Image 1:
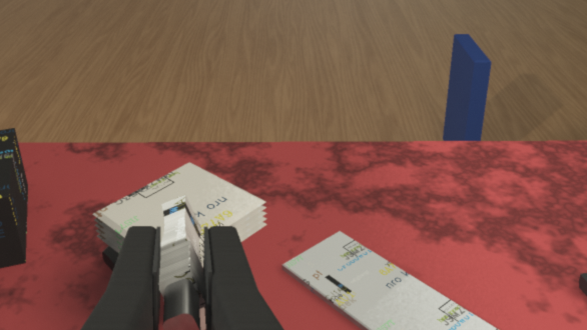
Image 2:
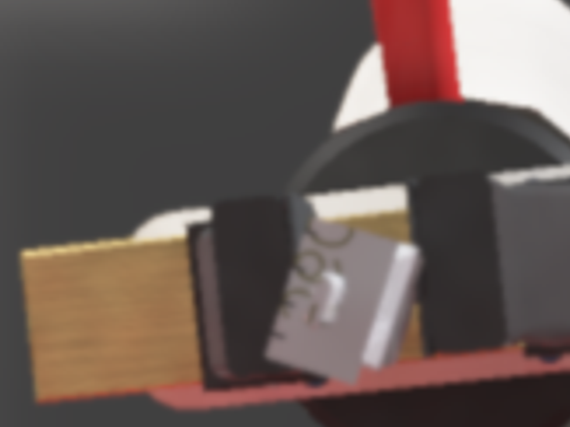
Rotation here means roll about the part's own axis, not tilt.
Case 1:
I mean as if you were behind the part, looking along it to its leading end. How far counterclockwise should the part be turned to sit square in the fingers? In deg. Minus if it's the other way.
-24
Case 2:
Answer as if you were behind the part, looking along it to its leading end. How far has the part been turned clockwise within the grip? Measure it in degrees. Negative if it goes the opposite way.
-24
